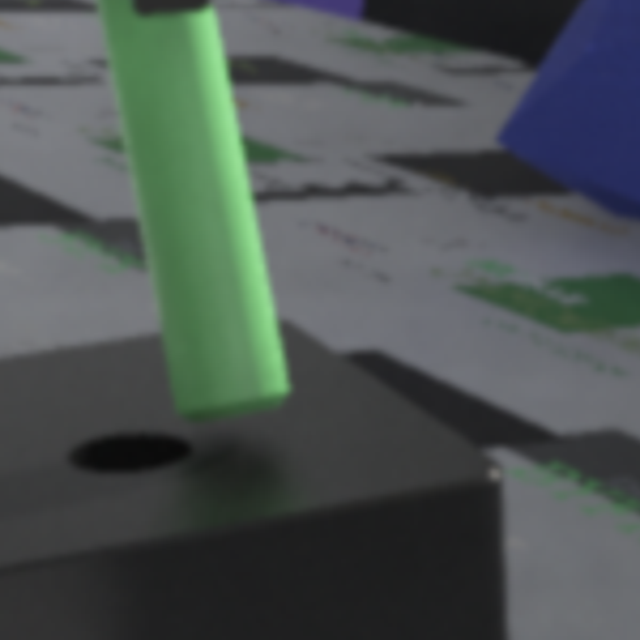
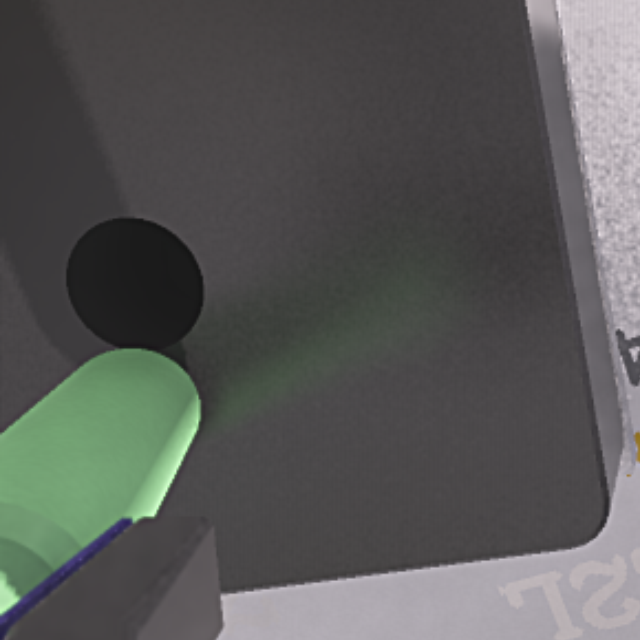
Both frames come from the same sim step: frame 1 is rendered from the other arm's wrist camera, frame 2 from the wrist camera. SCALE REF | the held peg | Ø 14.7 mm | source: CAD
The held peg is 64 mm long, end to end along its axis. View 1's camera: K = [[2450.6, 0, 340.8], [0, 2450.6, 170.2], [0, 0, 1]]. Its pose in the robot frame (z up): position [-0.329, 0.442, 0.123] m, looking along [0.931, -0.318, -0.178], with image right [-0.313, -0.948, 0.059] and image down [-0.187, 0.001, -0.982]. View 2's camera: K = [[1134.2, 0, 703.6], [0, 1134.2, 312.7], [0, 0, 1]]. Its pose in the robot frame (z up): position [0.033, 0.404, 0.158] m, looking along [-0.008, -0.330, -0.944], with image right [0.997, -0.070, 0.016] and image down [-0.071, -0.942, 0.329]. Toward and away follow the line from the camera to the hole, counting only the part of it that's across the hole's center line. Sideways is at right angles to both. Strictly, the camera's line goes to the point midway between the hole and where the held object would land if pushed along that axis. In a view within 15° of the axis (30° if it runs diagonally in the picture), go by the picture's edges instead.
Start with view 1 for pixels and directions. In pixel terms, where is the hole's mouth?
[130, 452]
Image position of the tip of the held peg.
[235, 414]
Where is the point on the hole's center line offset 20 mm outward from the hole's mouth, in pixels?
[120, 302]
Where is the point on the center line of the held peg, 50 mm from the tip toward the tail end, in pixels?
[161, 37]
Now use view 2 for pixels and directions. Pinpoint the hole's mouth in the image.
[135, 285]
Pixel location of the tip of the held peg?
[133, 407]
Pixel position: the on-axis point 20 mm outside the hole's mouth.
[38, 325]
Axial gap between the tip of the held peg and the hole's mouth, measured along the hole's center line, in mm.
3.4 mm
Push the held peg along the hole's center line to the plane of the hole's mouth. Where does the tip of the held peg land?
[147, 399]
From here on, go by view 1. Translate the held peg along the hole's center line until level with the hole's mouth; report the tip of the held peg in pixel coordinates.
[236, 439]
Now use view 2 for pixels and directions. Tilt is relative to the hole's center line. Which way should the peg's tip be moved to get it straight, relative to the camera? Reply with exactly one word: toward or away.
toward
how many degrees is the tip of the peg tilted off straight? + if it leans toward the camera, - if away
-18°
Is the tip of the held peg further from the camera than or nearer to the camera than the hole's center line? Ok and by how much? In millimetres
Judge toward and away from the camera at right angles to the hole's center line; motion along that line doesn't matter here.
further, 6.3 mm
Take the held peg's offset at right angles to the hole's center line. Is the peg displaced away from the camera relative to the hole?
Yes
